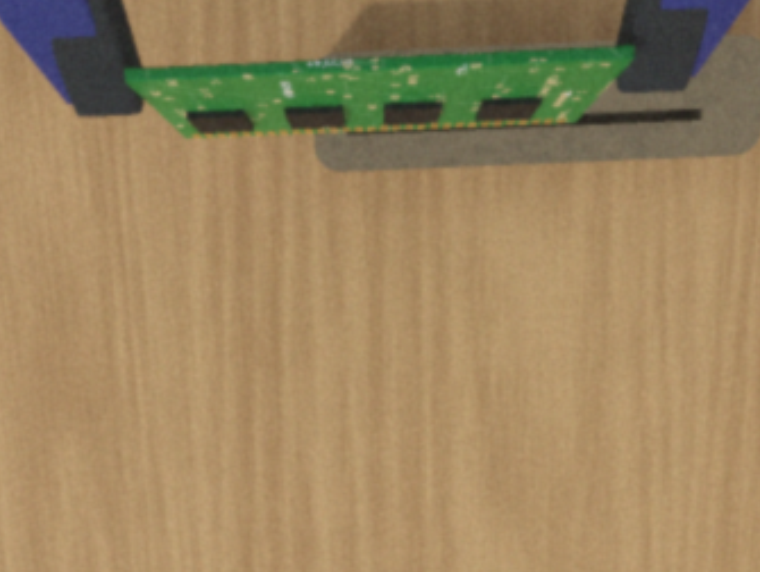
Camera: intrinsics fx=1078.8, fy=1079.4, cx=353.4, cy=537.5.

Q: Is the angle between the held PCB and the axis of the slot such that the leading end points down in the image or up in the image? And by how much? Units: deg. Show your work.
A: Leading end at (379, 125)
30 mm back along its center line: (378, 85)
If it were straight, that would be at (380, 113)
The difference has a component of 28.4 px up in the image
At about 8.03 px/mm, that's 28.4 / 8.03 = 3.5 mm
Its back end leans asin(3.5 / 30) = 7° that way, so its leading end points down in the image
Final answer: Down, 7°
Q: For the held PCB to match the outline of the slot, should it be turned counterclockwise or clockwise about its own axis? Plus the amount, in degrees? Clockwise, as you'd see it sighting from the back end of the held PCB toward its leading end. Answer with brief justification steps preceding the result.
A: Across its leading end, its midline runs from (193, 133) to (567, 117)
Matched to the slot, that would run from (193, 133) to (567, 117)
So it's rolled about 0°
Final answer: 0°
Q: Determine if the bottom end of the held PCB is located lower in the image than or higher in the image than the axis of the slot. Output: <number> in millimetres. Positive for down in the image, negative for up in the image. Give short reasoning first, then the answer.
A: Leading end at (379, 125), slot at (523, 121)
Gap along the axis ≈ 20.4 mm
Pushed straight in, it lands at (378, 132)
Its miss has a component of 10.1 px down in the image
Scale that way ≈ 5.99 px/mm
Offset = 10.1 / 5.99 = 1.7 mm
Final answer: 1.7
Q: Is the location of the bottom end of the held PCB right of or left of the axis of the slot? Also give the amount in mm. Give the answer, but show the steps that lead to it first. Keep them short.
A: Leading end at (379, 125), slot at (523, 121)
Gap along the axis ≈ 20.4 mm
Pushed straight in, it lands at (378, 132)
Its miss has a component of 144.9 px left
Scale that way ≈ 5.61 px/mm
Offset = 144.9 / 5.61 = 25.8 mm
Final answer: Left, 25.8 mm
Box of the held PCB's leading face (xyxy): [192, 112, 567, 138]
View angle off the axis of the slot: 8°
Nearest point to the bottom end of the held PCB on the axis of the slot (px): (540, 114)
